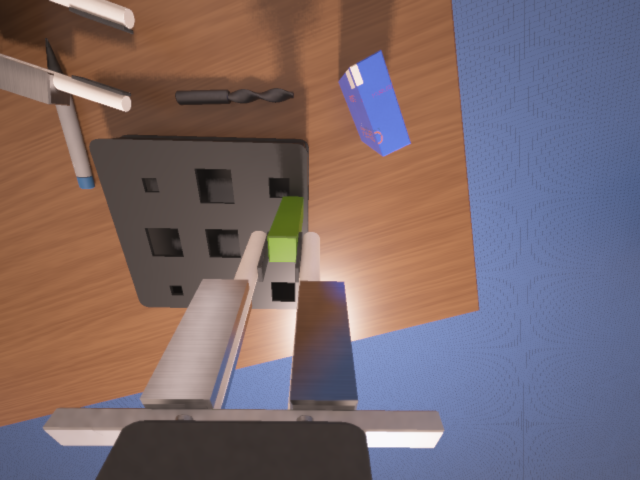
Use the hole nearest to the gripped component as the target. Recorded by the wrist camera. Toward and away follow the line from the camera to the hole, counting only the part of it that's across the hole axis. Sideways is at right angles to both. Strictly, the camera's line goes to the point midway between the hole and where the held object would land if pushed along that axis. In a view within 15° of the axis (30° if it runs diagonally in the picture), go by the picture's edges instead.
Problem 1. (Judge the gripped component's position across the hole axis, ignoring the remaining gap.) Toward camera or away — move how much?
7.8 mm toward the camera.
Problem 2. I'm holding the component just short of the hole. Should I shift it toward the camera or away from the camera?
I should shift it toward the camera.
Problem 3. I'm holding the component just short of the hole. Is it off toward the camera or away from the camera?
It's off away from the camera.
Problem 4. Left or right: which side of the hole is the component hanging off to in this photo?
right
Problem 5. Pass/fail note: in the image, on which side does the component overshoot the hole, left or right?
Right
